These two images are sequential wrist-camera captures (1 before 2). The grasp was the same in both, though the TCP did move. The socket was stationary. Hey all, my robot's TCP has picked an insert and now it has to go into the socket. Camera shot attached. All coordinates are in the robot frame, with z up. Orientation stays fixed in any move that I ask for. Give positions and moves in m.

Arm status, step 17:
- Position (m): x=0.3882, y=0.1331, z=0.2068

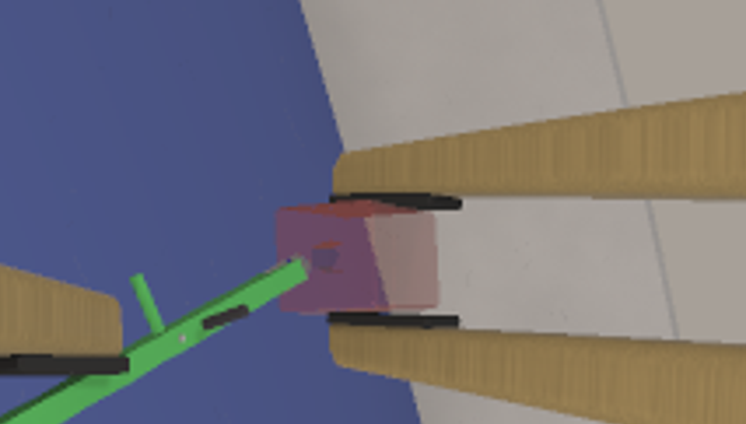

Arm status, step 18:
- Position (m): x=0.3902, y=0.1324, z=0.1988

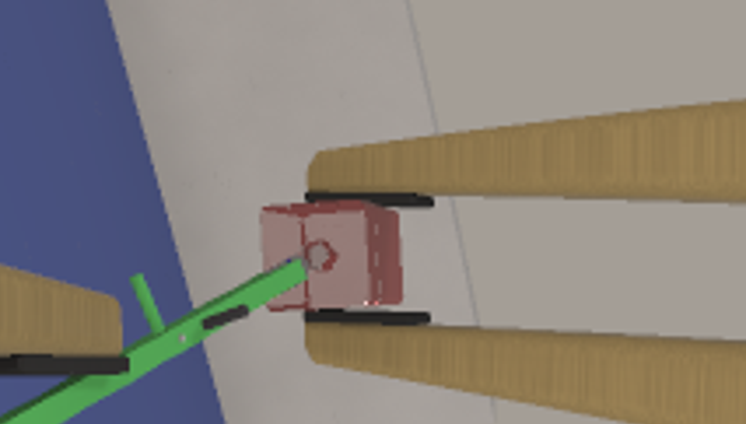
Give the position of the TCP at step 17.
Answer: x=0.3882, y=0.1331, z=0.2068
